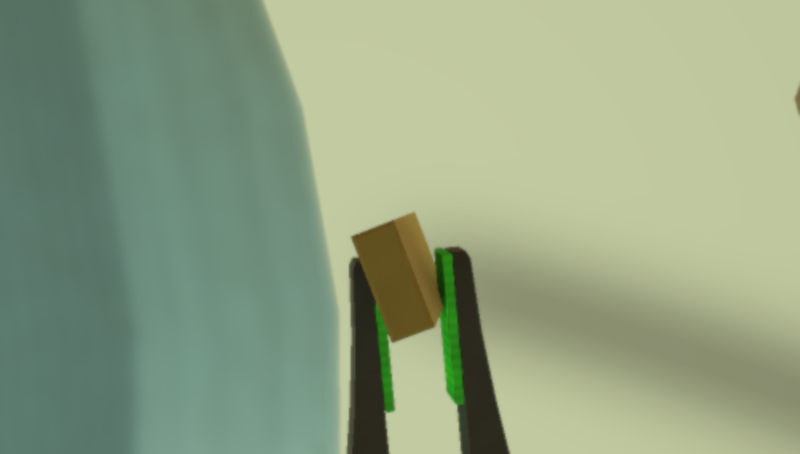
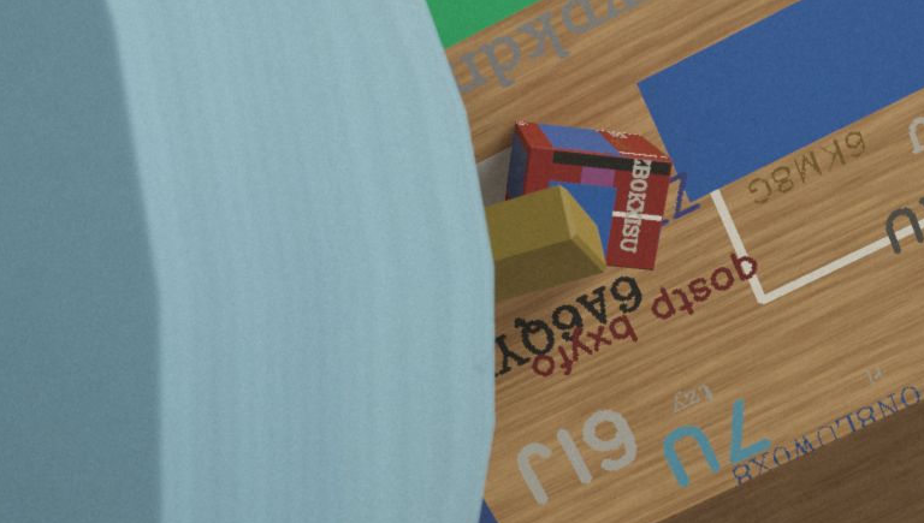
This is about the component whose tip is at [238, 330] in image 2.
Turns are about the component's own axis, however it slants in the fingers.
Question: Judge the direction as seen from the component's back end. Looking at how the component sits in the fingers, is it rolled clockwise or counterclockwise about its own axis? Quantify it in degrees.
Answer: 15° clockwise
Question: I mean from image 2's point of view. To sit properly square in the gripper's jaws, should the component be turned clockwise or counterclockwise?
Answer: counterclockwise
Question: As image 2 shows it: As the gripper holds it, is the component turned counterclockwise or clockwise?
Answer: clockwise
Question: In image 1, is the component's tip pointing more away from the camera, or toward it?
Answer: toward
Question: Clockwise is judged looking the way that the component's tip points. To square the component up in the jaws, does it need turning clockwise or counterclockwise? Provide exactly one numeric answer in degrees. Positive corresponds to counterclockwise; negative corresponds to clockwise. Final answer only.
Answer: +15
